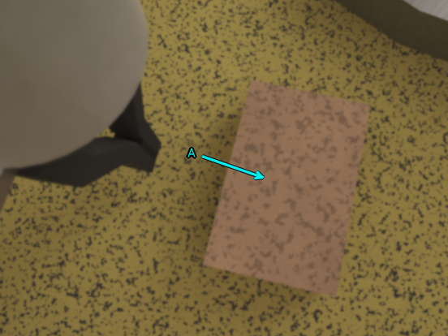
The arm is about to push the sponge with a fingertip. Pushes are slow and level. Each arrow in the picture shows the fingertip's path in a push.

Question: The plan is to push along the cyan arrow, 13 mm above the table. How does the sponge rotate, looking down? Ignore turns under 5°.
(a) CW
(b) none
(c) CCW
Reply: b
